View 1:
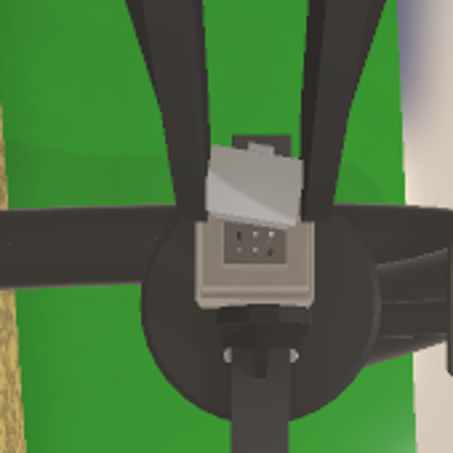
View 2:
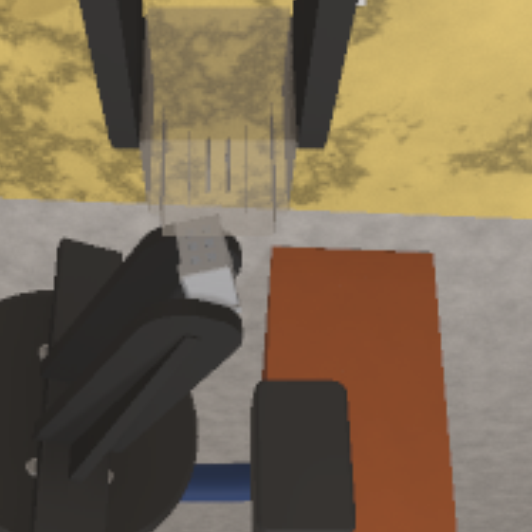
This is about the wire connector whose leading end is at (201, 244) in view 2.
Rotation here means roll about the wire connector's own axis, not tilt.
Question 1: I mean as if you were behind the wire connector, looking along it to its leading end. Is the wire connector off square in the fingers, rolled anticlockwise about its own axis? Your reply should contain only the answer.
no
